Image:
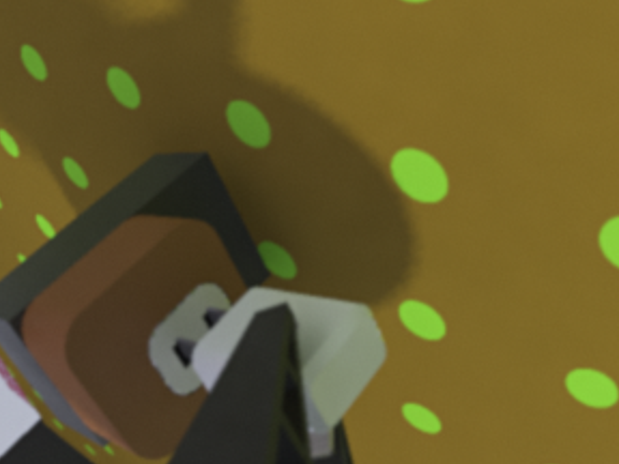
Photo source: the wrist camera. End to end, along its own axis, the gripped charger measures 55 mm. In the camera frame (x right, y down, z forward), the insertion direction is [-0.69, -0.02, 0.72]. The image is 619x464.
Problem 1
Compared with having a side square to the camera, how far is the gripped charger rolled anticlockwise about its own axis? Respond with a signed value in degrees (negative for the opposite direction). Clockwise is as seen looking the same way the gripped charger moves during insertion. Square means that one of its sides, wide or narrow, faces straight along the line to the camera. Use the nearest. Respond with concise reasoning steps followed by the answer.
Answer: Across its leading end, its midline runs from [179, 348] to [212, 314]
Square to the camera, that would run from [189, 356] to [203, 306]
So it's rolled about 36° clockwise
Answer: -36

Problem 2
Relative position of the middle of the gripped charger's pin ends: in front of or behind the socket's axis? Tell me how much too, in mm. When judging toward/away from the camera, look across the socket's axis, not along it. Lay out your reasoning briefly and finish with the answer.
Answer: Leading end at [196, 331], socket at [197, 339]
Gap along the axis ≈ 0.2 mm
Pushed straight in, it lands at [196, 331]
Its miss has a component of 3.6 px toward the viewer
Scale that way ≈ 2.8 px/mm
Offset = 3.6 / 2.8 = 1.3 mm
Answer: 1.3 mm in front
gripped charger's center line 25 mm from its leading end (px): [258, 347]
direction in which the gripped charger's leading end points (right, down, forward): [-0.69, -0.02, 0.72]
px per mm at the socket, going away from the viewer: 2.8
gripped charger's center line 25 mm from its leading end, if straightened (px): [258, 347]
